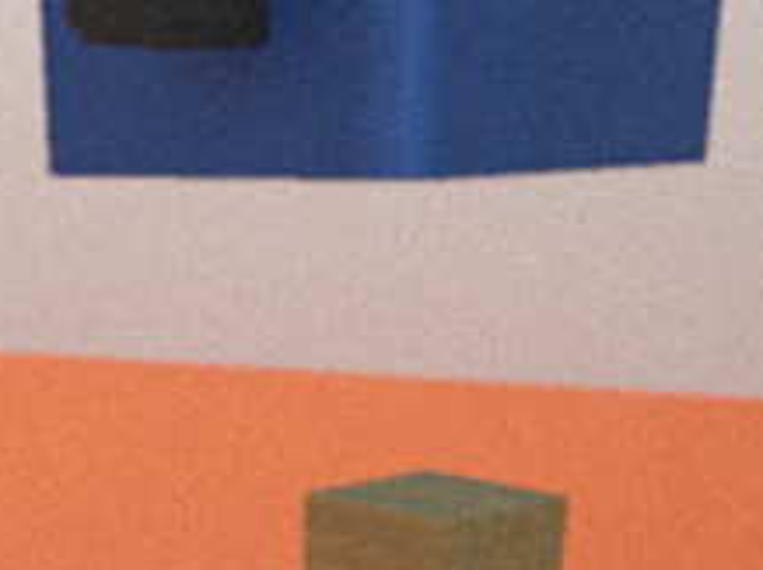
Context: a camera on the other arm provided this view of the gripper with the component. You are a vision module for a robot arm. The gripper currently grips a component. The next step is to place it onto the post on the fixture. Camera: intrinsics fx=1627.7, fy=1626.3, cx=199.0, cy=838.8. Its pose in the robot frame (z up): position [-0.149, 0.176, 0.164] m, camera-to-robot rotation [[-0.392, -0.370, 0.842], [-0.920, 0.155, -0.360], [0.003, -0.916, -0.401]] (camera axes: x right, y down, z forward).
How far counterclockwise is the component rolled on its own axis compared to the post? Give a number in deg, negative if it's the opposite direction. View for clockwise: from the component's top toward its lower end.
3
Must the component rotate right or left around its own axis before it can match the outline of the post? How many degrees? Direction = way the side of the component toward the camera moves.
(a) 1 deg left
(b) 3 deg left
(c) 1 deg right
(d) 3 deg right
b
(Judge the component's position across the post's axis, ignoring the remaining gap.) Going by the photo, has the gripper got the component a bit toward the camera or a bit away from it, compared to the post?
A bit away from the camera, 6.7 mm.
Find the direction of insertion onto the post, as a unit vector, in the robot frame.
[0.00, 0.00, -1.00]
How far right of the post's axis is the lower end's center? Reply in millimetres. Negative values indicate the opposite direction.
-7.7
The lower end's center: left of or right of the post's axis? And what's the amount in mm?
7.7 mm left
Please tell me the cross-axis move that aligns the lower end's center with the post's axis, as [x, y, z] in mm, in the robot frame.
[-9.6, -3.3, 0.0]
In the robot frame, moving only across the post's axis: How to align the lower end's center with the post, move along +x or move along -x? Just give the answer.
-x
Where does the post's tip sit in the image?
(436, 493)
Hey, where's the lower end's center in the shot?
(376, 170)
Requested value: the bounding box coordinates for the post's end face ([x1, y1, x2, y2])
[304, 468, 569, 523]
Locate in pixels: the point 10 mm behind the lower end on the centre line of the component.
(379, 59)
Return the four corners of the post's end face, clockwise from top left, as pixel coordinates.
(304, 492), (426, 468), (569, 495), (448, 523)
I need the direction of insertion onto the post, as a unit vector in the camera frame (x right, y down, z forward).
[0.00, 0.92, 0.40]
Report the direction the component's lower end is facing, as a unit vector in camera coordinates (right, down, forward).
[0.02, 0.91, 0.41]
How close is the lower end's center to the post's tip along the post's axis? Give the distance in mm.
30.7 mm
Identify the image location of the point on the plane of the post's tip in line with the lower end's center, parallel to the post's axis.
(363, 479)
